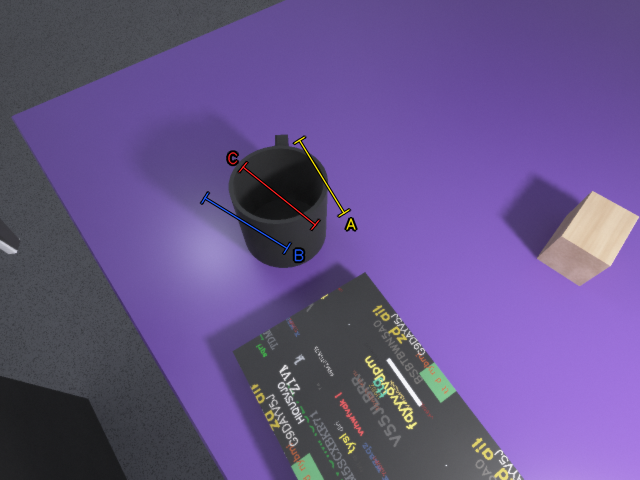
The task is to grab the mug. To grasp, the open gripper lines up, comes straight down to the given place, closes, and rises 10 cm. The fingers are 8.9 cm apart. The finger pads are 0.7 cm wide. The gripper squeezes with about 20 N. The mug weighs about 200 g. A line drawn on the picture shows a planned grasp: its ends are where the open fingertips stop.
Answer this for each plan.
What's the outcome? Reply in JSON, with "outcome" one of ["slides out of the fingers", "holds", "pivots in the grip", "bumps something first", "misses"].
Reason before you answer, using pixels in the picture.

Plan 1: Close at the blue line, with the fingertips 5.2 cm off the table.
Open fingertips: (204, 197) and (287, 248)
Way in: clear.
The fingers overlap it by 2.4 cm from their tips.
They meet a corner or a slope.
That's too steep for friction to hold.
Answer: {"outcome": "slides out of the fingers"}
